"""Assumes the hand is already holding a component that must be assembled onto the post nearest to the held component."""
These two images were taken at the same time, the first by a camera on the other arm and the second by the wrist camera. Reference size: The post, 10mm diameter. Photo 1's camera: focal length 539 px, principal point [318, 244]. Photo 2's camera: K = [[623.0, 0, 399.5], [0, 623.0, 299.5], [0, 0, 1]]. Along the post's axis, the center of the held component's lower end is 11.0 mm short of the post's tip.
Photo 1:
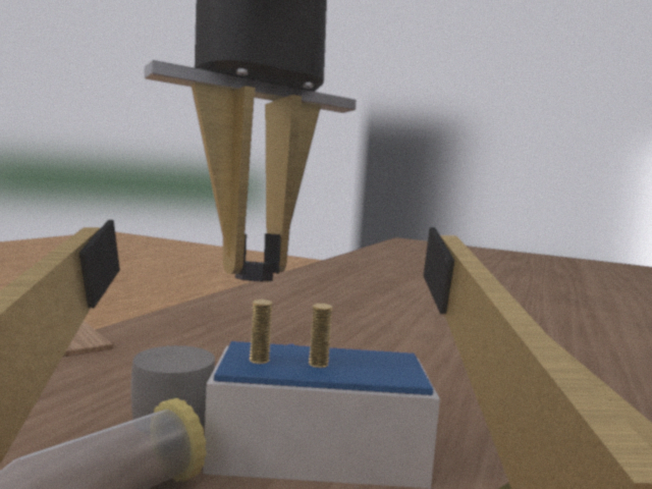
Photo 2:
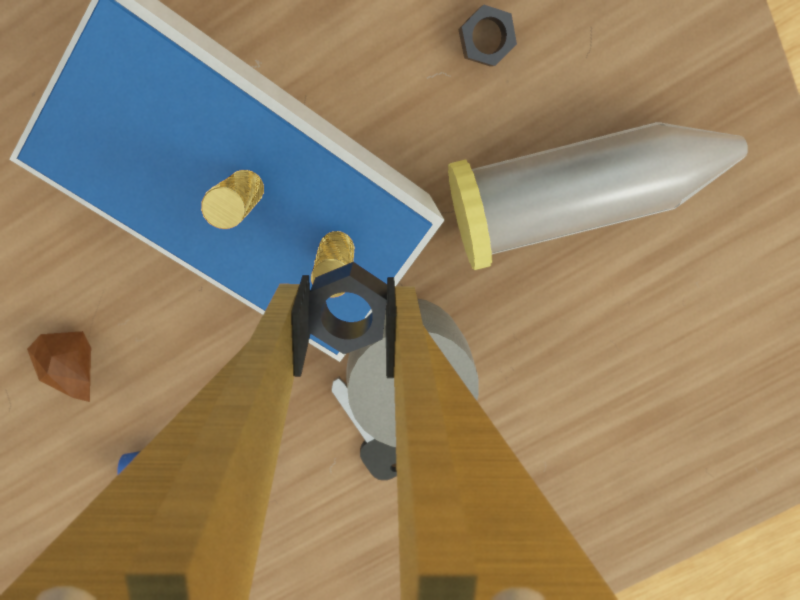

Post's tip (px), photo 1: [262, 301]
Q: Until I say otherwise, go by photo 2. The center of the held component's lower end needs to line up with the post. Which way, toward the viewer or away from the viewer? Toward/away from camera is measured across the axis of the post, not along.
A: Toward
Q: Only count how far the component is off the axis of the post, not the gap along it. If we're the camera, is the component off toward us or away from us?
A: away from us
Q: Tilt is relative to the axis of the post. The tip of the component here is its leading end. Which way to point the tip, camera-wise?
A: Away from the camera.
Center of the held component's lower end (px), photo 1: [253, 279]
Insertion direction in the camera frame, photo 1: [-0.07, 0.99, 0.13]
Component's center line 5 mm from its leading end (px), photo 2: [348, 309]
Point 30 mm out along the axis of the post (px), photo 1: [266, 241]
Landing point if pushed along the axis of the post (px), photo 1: [252, 302]
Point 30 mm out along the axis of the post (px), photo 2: [323, 325]
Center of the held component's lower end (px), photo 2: [350, 299]
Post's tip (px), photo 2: [331, 278]
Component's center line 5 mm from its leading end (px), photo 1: [254, 269]
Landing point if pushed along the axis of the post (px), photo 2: [351, 284]
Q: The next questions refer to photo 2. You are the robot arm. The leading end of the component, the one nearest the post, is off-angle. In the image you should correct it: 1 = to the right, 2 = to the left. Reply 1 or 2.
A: 2
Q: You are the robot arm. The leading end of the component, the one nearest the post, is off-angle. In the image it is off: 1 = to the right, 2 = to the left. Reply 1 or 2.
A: 1
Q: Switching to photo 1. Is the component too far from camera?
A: No
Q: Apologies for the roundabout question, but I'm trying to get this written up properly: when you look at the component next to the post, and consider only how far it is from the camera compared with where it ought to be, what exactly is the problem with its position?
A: It's too close to the camera
